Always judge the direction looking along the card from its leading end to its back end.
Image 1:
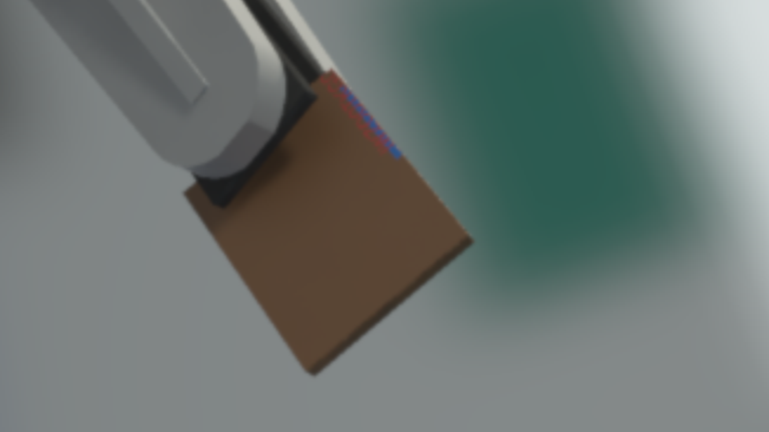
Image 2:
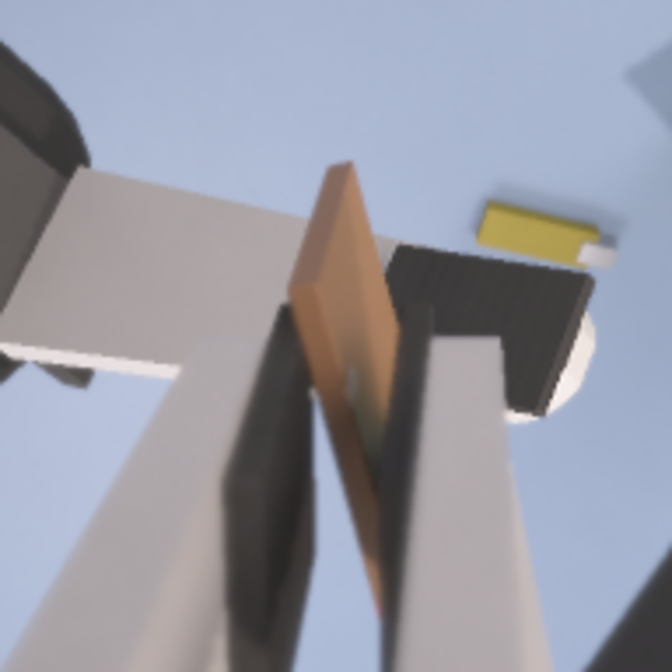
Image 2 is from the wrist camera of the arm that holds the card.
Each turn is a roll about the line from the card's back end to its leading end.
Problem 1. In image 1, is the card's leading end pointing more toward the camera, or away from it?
toward

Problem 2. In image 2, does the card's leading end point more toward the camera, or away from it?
away

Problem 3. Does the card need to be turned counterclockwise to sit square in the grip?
yes

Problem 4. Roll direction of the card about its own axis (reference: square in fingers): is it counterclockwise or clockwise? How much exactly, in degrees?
14 degrees clockwise
